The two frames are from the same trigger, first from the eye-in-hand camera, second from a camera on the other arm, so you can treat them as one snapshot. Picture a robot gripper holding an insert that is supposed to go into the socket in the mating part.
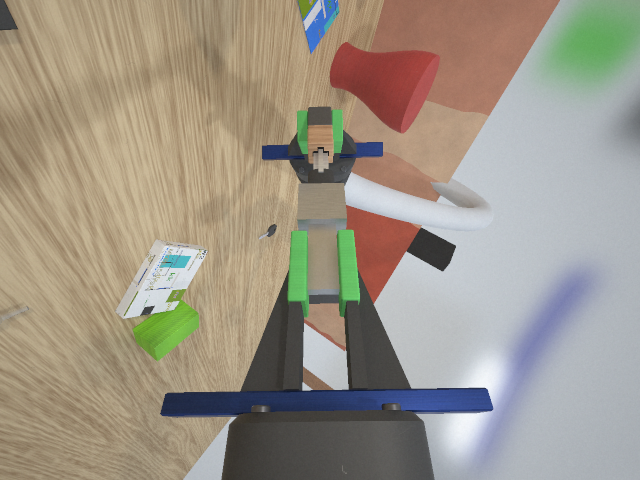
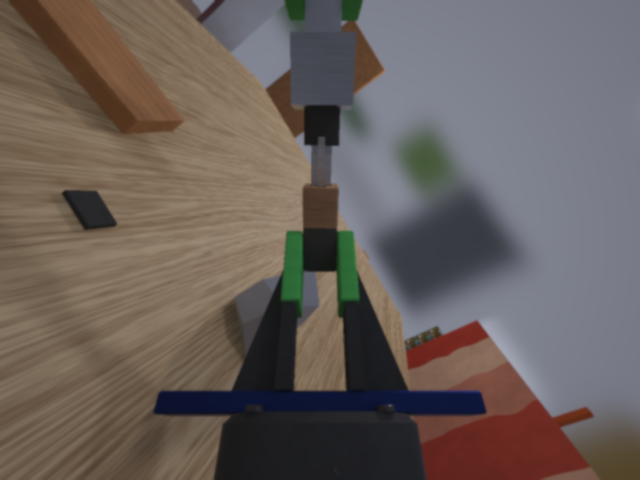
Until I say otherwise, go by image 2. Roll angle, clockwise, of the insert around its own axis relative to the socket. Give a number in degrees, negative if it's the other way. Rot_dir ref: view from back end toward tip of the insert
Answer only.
0
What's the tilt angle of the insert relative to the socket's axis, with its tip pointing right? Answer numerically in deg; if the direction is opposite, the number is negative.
0
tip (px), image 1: [320, 154]
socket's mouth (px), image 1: [320, 153]
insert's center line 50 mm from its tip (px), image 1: [322, 228]
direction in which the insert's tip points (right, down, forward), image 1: [-0.01, -0.82, 0.57]
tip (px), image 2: [321, 185]
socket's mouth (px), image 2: [321, 185]
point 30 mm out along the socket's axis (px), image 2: [322, 101]
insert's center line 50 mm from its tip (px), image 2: [323, 36]
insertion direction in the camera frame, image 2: [-0.01, 0.95, 0.30]
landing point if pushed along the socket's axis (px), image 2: [321, 185]
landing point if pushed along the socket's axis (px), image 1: [320, 154]
